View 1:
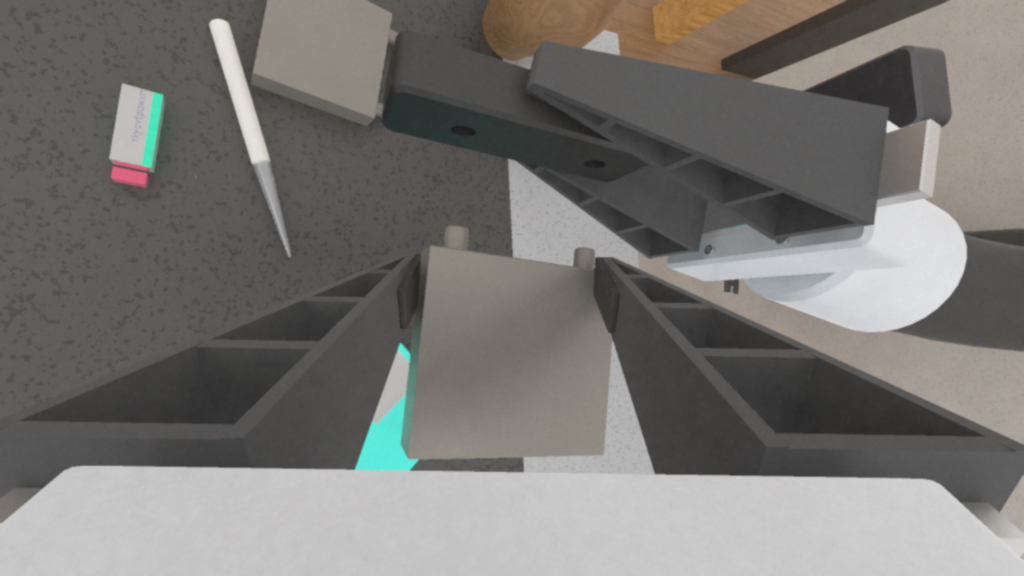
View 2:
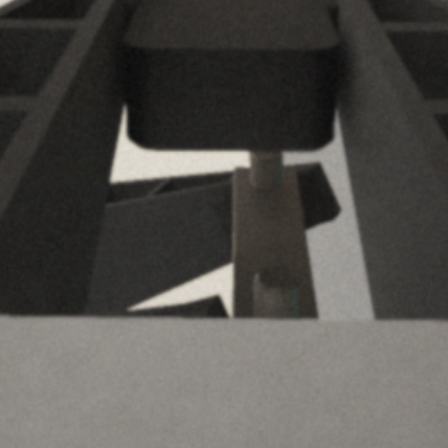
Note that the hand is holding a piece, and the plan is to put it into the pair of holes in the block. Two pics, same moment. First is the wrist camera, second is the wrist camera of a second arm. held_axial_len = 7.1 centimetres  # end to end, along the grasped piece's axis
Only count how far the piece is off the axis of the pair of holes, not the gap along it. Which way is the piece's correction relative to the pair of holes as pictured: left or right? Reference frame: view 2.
Left
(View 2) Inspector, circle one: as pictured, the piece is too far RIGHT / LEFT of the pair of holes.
Right
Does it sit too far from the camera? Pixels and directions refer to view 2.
No.
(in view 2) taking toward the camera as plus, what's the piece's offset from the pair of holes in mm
+3 mm
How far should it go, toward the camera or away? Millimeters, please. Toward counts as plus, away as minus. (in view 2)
-3 mm
